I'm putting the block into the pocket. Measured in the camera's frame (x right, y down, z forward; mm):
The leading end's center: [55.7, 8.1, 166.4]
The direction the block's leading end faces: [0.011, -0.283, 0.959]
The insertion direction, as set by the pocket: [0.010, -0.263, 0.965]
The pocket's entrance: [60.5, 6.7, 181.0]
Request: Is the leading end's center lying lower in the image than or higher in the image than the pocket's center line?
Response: Higher

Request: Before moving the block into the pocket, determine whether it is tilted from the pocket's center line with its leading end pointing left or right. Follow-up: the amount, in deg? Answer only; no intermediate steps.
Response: 0°

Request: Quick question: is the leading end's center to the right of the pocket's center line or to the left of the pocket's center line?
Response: Left

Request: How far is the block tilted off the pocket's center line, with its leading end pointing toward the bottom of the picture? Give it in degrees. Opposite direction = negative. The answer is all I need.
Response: -1
